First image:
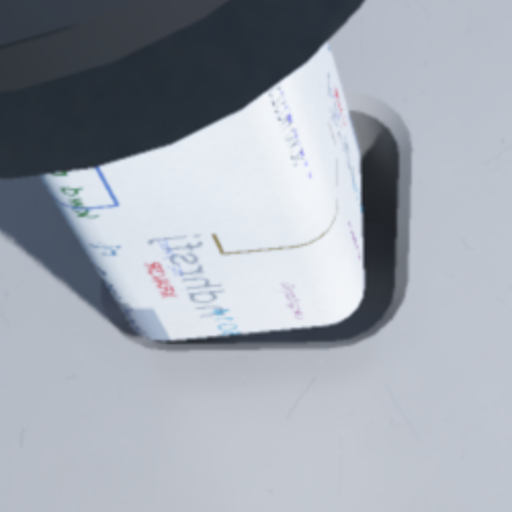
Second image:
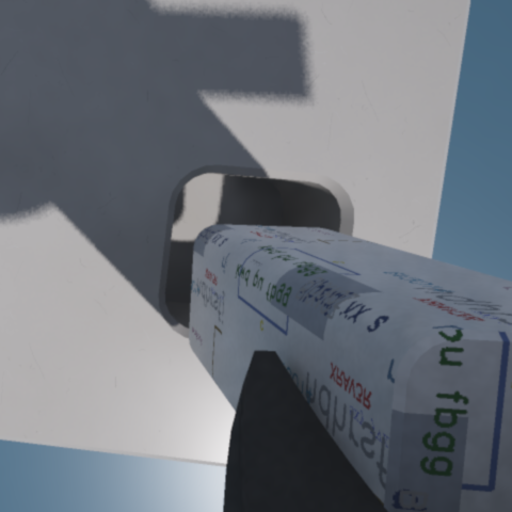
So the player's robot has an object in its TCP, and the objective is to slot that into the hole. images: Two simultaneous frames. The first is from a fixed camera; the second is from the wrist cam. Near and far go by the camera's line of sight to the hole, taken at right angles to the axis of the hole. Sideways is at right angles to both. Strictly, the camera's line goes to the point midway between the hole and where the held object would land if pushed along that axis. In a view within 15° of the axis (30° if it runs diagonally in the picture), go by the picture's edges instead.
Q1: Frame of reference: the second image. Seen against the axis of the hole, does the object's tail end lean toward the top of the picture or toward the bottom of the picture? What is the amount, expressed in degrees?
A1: Down, 2°
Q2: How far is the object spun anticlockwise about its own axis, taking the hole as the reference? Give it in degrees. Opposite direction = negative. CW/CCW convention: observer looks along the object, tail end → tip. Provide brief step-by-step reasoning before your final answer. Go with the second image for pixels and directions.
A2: Across its tip, its midline runs from [258, 360] to [267, 228]
Matched to the hole, that would run from [254, 359] to [272, 229]
So it's rolled about 4° anticlockwise
Answer: 4
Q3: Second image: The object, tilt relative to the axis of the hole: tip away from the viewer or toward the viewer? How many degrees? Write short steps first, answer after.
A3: Tip at [263, 295]
50 mm back along its center line: [375, 371]
If it were straight, that would be at [395, 367]
The difference has a component of 15.0 px toward the viewer
At about 6.96 px/mm, that's 15.0 / 6.96 = 2.2 mm
Its tail end leans asin(2.2 / 50) = 3° that way, so its tip points away from the viewer
Answer: Away, 3°
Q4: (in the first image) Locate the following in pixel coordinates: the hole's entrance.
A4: [260, 215]
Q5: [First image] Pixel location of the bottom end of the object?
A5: [246, 230]
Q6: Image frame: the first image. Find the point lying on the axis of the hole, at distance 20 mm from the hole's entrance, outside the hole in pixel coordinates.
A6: [237, 138]
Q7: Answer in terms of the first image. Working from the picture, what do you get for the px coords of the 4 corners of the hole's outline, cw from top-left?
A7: [137, 104], [400, 101], [392, 334], [108, 338]
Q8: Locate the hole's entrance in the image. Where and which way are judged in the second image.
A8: [254, 258]
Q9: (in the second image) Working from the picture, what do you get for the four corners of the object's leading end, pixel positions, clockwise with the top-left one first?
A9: [197, 226], [339, 231], [329, 364], [190, 355]
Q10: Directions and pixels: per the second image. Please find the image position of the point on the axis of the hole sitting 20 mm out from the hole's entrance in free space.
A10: [291, 273]
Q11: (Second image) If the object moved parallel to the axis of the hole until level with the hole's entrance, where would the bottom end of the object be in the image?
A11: [250, 288]
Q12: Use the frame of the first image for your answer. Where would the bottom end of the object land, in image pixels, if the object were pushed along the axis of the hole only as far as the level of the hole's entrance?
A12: [255, 259]
